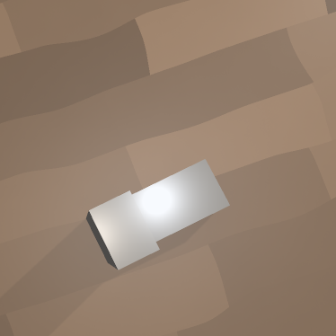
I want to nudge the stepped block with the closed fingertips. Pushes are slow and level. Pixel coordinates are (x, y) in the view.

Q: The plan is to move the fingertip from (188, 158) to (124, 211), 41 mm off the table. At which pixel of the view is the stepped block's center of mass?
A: (141, 219)

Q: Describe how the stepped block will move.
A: It slides, and turns counterclockwise by about 20° (seen from above).
